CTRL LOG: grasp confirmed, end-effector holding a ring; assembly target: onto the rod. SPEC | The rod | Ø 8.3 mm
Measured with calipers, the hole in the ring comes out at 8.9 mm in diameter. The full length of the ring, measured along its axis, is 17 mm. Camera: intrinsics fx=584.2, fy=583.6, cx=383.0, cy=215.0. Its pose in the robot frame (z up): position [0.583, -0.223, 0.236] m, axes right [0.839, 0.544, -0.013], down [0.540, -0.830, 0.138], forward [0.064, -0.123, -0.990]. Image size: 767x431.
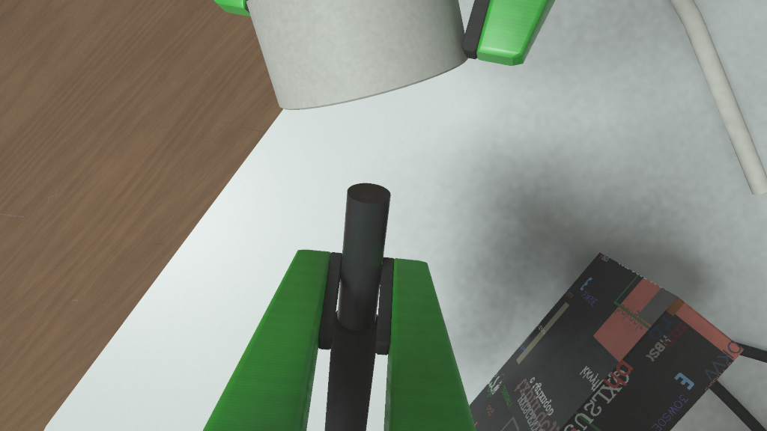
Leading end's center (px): [373, 80]
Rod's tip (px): [369, 192]
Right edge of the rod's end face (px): [390, 195]
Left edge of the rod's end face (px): [347, 190]
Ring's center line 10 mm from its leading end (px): [358, 20]
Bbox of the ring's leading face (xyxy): [279, 54, 469, 110]
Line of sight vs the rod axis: 62.7 degrees
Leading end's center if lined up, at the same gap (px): [380, 79]
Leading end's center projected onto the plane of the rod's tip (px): [362, 194]

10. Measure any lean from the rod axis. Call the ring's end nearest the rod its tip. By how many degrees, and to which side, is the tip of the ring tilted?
20.0° to the right

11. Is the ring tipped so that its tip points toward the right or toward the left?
Its tip points toward the right.

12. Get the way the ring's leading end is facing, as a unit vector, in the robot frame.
[0.72, -0.66, -0.22]

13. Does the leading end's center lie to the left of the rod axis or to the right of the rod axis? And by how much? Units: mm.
Left, 1.2 mm

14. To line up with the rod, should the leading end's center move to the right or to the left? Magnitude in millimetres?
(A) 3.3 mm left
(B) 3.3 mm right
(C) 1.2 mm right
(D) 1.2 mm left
C

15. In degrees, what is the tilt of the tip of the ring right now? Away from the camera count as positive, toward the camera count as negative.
-8.4°

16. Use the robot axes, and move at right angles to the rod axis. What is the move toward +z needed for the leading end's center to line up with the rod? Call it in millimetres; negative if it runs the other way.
-1.0

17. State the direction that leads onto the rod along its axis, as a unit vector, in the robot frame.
[0.41, -0.83, -0.36]

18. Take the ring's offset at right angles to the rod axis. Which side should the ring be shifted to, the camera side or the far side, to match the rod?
The far side, 1.0 mm.

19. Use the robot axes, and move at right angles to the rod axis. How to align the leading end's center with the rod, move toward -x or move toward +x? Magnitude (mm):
+x, 0.8 mm
